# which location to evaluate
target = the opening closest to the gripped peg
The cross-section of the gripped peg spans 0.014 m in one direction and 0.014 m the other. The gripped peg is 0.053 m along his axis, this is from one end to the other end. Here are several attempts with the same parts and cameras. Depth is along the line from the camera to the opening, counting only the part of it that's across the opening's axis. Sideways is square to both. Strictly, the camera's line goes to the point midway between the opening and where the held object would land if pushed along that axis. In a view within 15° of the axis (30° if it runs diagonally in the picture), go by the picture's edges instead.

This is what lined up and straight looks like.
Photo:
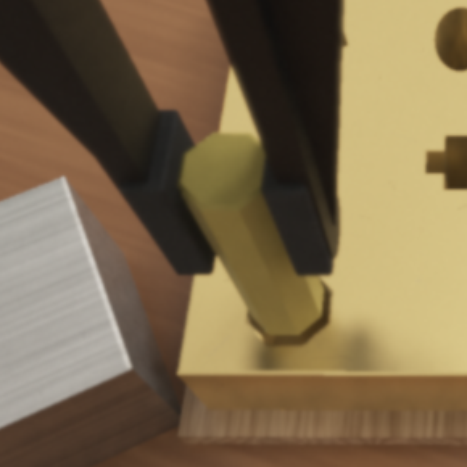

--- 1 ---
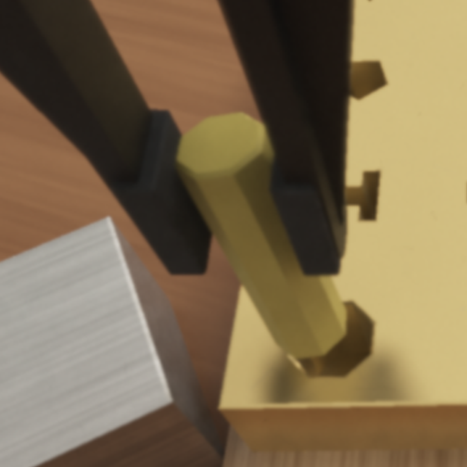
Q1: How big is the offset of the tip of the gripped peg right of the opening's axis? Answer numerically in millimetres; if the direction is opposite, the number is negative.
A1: -3
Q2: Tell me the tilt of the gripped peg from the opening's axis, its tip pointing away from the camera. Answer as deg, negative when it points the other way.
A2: -8
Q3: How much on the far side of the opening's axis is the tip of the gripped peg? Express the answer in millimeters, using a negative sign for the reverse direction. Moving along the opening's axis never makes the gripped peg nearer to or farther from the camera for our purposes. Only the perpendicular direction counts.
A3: +3
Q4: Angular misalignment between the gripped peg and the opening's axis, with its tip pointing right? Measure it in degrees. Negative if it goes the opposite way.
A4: +1
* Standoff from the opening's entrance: 2 mm

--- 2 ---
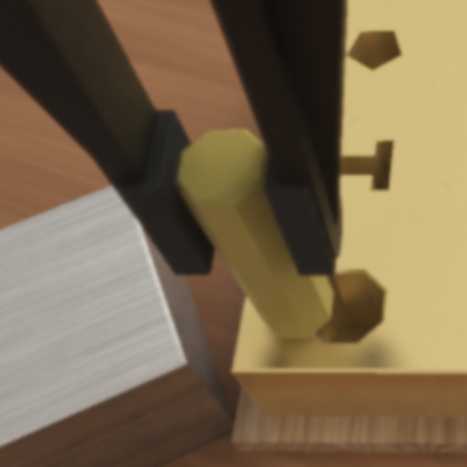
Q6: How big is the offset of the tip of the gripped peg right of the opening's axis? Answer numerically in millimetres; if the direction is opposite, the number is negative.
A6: -8
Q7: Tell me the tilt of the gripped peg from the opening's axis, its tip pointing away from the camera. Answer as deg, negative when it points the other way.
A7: +2
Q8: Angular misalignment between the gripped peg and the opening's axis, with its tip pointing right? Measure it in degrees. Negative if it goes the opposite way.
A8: +1
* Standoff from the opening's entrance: 0 mm

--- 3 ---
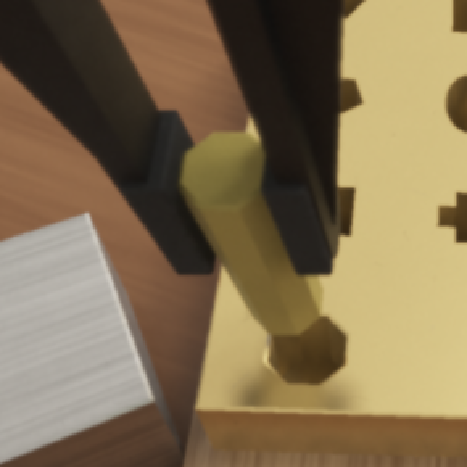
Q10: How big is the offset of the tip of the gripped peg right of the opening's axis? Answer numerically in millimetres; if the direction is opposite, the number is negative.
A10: -2
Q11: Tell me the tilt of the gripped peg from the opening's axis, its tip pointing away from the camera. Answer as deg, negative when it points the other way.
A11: +4
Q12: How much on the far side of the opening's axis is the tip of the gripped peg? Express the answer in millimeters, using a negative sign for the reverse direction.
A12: +5
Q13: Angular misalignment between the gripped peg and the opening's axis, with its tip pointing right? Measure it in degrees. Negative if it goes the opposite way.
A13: +6
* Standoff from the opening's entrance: 11 mm

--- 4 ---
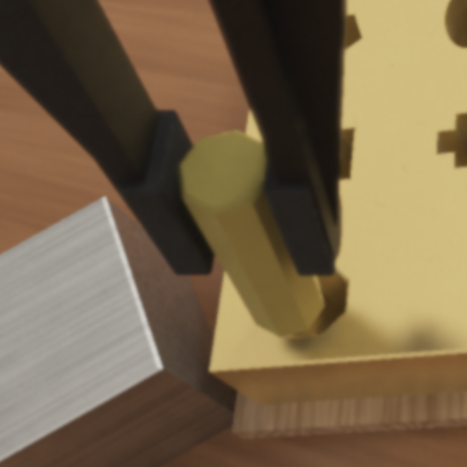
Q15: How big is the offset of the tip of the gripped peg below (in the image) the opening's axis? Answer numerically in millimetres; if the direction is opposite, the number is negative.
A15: +4
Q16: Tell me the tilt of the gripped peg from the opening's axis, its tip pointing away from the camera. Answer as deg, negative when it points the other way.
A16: +9
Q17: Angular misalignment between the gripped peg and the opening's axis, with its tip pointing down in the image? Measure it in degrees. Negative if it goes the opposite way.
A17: +9
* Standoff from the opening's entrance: 5 mm

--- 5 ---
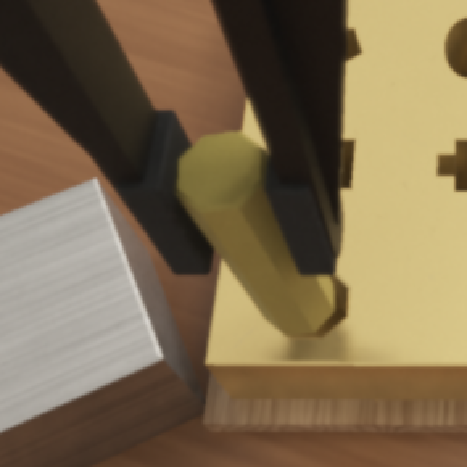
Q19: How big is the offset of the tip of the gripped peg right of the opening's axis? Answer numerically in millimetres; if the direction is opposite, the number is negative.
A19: -2
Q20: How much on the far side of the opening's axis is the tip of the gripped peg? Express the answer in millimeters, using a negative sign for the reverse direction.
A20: -5
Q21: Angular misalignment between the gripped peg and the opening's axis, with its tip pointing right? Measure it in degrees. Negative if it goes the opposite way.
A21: +3
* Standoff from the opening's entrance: 12 mm

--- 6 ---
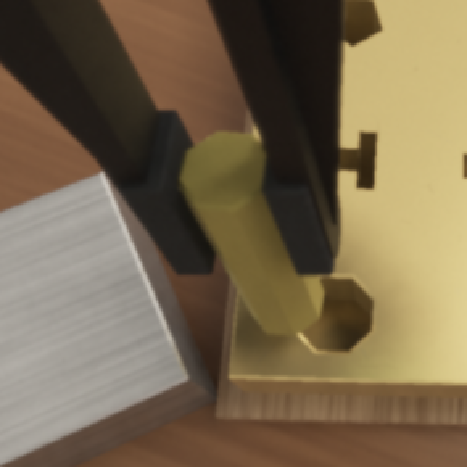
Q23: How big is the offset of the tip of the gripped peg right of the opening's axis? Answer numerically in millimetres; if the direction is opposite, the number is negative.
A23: -9
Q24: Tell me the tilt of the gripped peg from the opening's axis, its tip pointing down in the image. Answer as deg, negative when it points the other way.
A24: +11
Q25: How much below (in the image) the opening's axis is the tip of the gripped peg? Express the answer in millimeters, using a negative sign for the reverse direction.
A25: 0
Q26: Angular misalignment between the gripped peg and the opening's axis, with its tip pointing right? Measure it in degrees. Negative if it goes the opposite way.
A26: +6
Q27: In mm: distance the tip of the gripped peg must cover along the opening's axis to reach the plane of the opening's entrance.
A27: Can't tell exactly from nearly end-on: about 3 to 24 mm. A side view would help.
